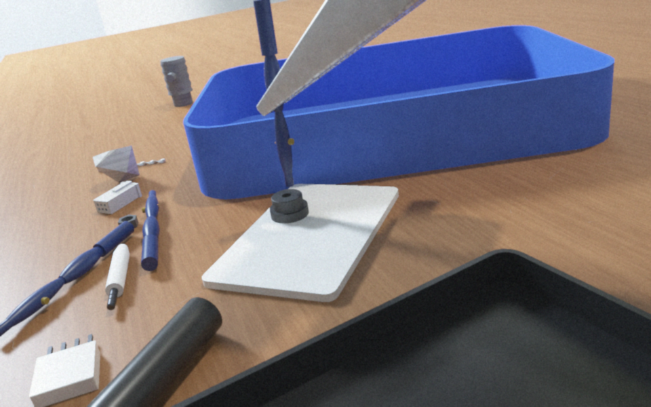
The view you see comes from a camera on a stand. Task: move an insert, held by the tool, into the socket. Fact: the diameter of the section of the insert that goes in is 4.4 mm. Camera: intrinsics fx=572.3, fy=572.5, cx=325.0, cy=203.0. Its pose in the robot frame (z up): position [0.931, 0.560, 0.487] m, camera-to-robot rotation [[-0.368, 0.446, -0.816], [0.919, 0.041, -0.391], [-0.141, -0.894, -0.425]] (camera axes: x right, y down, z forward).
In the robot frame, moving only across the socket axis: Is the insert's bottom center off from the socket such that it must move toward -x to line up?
no
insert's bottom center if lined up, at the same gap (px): (285, 188)
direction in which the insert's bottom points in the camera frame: [0.12, 0.92, 0.38]
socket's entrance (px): (286, 195)
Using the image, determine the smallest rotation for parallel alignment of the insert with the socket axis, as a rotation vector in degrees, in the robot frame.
[0, 3, 0]
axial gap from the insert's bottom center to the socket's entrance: 4 mm
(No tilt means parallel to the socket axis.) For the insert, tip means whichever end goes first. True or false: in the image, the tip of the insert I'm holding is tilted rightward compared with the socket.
False
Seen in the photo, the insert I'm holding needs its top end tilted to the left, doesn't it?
Yes
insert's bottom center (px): (289, 185)
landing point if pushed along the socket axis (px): (291, 192)
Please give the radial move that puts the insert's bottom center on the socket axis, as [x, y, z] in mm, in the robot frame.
[3.3, -1.2, 0.0]
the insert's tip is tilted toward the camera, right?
yes
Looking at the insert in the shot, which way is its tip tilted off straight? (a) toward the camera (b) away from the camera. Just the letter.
a
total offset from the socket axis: 4 mm
